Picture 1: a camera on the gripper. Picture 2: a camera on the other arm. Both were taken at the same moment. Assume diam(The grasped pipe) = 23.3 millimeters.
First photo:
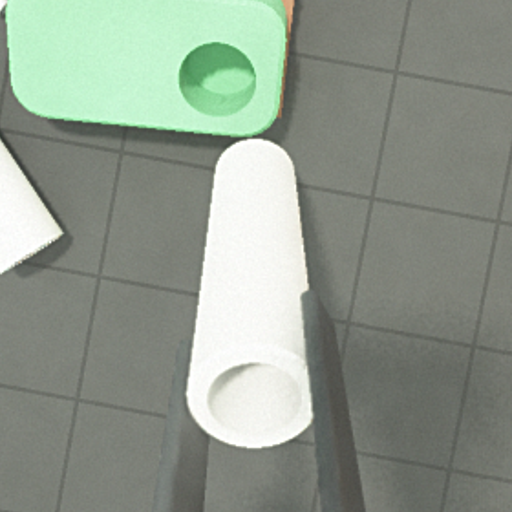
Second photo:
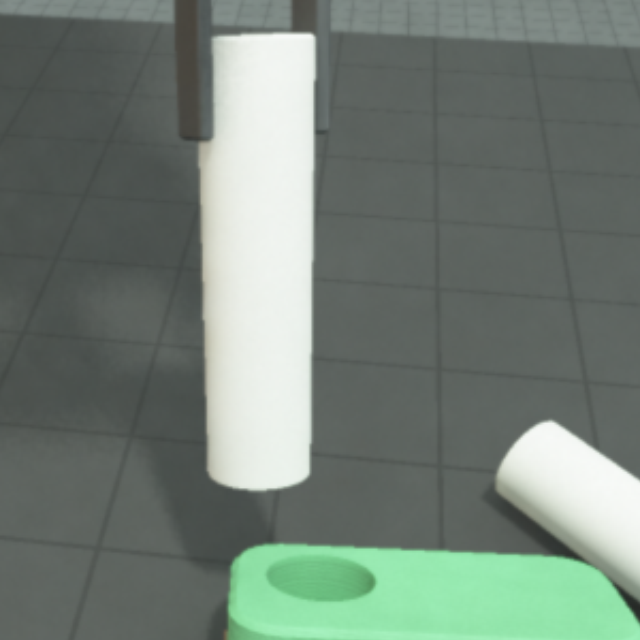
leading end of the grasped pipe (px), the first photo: (254, 176)
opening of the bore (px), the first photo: (217, 80)
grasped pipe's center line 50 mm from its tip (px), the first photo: (254, 268)
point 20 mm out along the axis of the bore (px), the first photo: (209, 104)
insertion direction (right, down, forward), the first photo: [0.05, -0.43, 0.90]
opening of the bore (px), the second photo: (320, 577)
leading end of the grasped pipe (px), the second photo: (258, 470)
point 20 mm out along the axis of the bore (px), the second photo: (326, 490)
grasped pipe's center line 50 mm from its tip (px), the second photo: (257, 250)
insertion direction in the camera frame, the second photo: [-0.02, 0.93, 0.36]
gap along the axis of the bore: 15.7 mm
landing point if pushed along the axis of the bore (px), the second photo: (256, 532)
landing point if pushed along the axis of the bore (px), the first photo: (257, 153)
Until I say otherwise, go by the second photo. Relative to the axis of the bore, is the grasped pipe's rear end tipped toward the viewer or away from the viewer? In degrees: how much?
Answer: toward, 2 deg
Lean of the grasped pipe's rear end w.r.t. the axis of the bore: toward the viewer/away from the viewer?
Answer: toward
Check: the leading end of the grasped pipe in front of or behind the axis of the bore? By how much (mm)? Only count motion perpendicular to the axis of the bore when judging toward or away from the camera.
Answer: behind, 22.3 mm
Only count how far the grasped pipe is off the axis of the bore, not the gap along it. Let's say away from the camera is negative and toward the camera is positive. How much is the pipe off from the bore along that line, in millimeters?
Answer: -22.3 mm
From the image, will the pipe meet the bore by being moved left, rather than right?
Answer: No
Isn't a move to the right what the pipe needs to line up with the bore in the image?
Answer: Yes
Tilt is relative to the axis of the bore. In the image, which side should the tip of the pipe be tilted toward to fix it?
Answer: Left
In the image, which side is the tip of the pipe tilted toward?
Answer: Right
